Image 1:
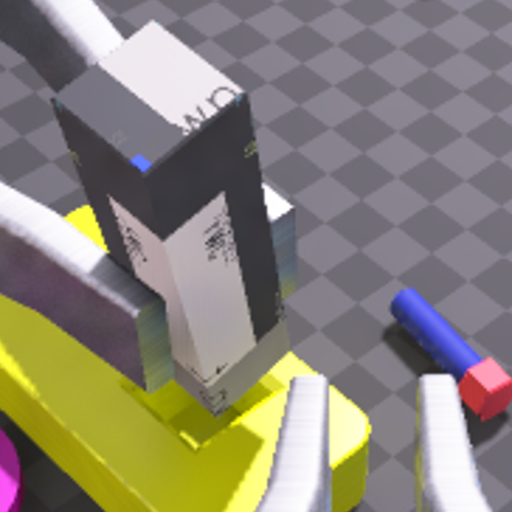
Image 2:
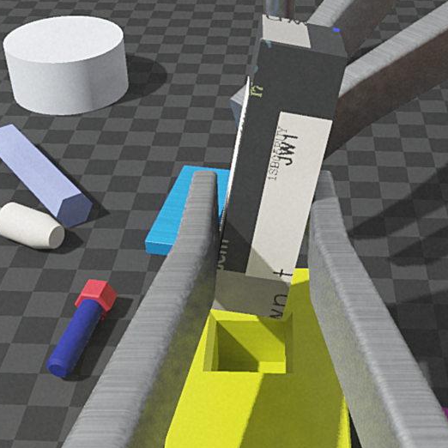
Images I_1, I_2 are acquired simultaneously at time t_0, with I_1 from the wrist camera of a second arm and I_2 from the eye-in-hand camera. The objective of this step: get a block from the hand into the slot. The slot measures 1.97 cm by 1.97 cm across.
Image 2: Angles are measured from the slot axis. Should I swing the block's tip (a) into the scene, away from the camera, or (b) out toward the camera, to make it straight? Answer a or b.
a

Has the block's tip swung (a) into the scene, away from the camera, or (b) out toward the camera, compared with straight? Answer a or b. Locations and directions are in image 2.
b

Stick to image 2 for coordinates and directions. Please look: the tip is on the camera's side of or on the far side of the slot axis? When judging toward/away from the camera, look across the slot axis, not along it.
Far side

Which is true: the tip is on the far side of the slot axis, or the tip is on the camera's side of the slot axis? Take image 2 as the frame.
Far side

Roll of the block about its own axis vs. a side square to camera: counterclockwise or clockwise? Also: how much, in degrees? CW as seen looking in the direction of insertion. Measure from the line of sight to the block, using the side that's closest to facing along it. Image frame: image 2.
7° counterclockwise
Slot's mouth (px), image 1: (201,384)
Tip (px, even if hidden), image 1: (219,354)
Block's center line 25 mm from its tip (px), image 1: (199,282)
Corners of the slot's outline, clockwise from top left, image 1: (129,382), (207,331), (273,386), (195,442)
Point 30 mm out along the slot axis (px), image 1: (190,277)
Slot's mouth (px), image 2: (249,340)
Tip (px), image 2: (245,293)
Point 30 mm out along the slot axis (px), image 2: (248,254)
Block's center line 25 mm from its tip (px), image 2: (263,214)
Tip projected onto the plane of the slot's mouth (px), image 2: (246,327)
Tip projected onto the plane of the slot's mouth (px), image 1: (222,396)
